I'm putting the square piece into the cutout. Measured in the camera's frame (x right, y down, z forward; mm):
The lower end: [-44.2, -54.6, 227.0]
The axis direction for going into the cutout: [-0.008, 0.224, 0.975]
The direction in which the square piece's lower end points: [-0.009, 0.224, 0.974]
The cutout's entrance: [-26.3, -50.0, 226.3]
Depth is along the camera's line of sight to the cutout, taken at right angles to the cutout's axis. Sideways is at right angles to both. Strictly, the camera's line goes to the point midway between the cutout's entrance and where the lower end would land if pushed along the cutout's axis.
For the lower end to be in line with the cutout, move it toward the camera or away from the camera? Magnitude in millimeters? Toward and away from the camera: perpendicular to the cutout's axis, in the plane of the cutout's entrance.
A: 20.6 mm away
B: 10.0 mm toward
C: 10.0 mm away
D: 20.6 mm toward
B

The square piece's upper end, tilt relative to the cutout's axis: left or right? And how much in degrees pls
Right, 0.1°

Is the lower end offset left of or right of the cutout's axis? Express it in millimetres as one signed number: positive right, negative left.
-15.5
